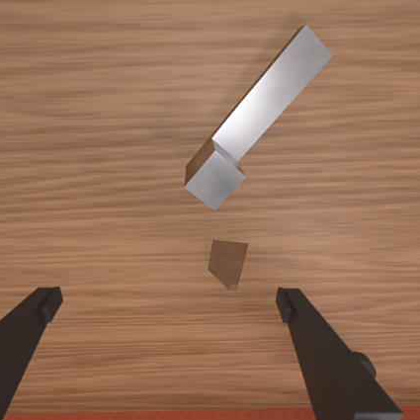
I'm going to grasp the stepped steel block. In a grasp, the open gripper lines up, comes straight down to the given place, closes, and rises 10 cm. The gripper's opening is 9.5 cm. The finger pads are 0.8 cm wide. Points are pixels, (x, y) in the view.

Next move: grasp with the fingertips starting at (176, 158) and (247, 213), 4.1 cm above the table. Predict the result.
It swings in the fingers, since they grip too far from its center of mass.
